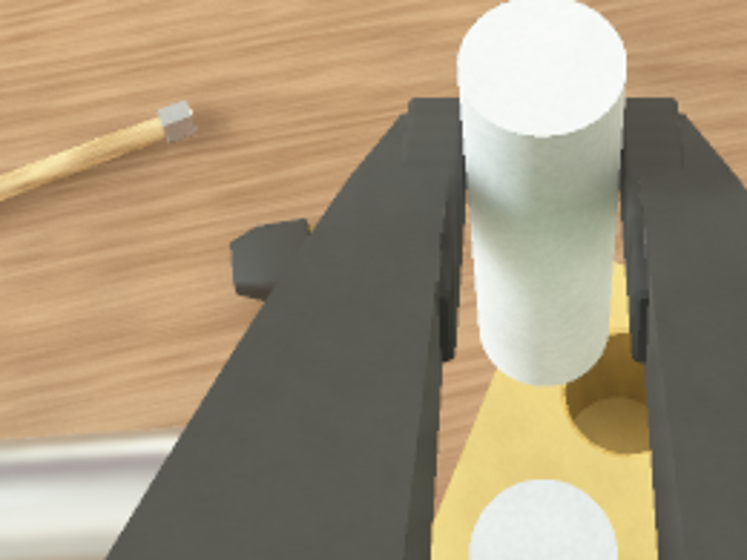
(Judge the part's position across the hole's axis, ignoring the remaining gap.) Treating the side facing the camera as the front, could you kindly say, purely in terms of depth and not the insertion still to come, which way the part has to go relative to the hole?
Toward the back

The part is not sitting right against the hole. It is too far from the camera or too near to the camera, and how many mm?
Too near to the camera, by 1.3 mm.

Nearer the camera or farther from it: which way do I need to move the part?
Farther from it.

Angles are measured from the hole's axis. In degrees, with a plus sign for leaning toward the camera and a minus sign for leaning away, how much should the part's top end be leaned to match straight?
+3°

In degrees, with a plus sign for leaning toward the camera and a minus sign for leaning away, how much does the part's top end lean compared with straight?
-3°

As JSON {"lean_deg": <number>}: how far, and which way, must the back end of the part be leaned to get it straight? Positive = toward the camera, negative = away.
{"lean_deg": 3}

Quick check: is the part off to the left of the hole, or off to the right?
It's off to the left.
